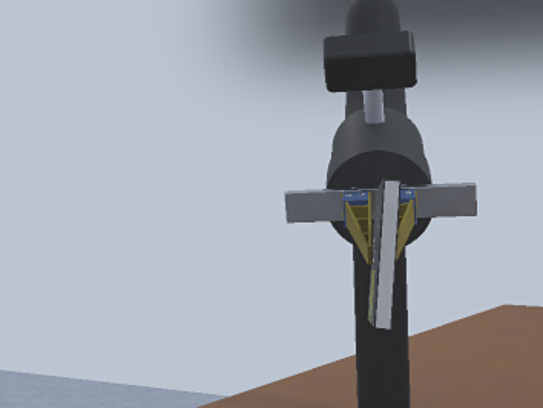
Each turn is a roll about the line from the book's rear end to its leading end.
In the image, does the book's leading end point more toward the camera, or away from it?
toward
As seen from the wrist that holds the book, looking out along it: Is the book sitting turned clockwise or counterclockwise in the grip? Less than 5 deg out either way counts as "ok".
counterclockwise
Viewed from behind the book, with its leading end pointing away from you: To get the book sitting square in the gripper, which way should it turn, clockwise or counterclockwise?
clockwise
